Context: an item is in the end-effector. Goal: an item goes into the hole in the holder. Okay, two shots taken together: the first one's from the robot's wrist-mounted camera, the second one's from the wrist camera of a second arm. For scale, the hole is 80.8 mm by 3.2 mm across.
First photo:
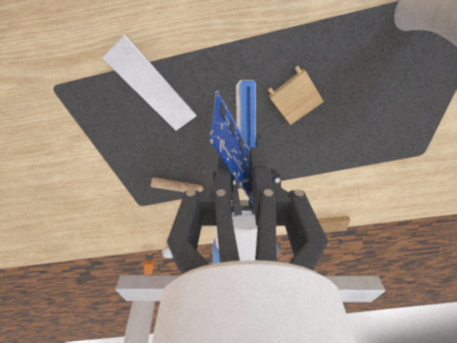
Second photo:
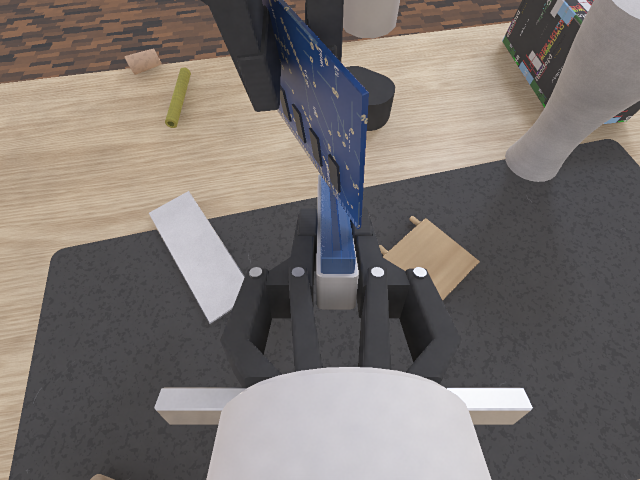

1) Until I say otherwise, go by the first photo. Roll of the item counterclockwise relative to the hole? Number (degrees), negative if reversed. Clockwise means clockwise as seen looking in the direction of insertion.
+26

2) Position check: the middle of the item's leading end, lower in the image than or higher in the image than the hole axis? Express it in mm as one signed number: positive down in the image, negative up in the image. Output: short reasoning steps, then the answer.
Leading end at [240, 133], hole at [248, 134]
Gap along the axis ≈ 18.2 mm
Pushed straight in, it lands at [237, 132]
Its miss has a component of 1.6 px up in the image
Scale that way ≈ 1.14 px/mm
Offset = 1.6 / 1.14 = 1.4 mm
So: -1.4

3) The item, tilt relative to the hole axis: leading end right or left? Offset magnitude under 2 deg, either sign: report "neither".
Right

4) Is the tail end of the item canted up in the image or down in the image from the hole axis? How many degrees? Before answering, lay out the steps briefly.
Leading end at [240, 133]
50 mm back along its center line: [243, 177]
If it were straight, that would be at [252, 137]
The difference has a component of 41.0 px down in the image
At about 1.63 px/mm, that's 41.0 / 1.63 = 25.2 mm
Its tail end leans asin(25.2 / 50) = 30° that way, so its leading end points up in the image
So: Down, 30 deg

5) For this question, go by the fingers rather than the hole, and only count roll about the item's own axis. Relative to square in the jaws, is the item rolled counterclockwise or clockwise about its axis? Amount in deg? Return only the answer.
Counterclockwise, 26 deg

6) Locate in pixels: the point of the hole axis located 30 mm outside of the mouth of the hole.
[255, 136]

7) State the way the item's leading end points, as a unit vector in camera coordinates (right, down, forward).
[0.01, -0.68, 0.74]

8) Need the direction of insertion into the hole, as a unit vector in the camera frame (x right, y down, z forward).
[-0.08, -0.21, 0.97]

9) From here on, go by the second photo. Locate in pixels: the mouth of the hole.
[333, 198]

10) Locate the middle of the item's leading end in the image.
[311, 159]

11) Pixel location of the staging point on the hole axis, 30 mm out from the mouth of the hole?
[335, 132]

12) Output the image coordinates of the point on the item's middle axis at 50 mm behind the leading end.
[291, 43]

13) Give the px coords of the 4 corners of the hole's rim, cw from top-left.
[328, 166], [333, 166], [342, 250], [333, 250]

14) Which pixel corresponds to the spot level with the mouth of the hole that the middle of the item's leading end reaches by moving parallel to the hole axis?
[312, 196]
